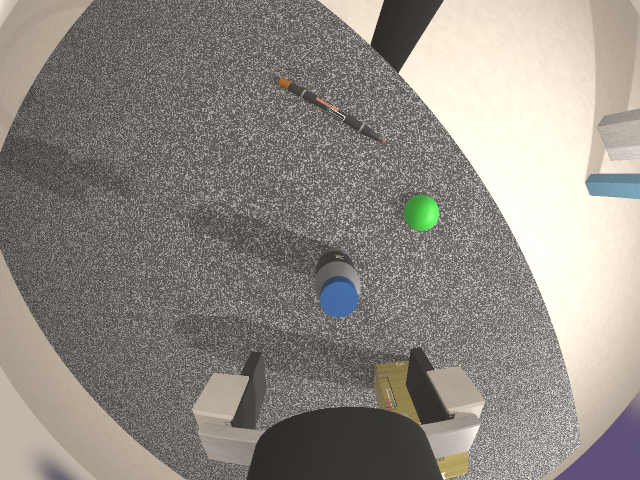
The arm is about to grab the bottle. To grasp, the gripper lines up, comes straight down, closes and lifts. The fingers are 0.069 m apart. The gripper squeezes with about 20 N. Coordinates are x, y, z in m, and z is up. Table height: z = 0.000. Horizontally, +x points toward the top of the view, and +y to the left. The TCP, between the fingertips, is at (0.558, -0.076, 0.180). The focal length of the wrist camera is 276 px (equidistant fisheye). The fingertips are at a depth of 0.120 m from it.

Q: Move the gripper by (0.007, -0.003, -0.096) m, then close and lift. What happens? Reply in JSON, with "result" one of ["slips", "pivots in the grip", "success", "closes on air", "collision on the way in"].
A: {"result": "success"}

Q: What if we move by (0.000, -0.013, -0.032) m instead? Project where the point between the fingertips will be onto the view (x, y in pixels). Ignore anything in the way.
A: (357, 338)

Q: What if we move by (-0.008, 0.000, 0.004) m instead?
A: (336, 388)

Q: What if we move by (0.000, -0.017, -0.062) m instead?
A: (358, 317)

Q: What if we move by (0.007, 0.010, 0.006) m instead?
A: (314, 366)
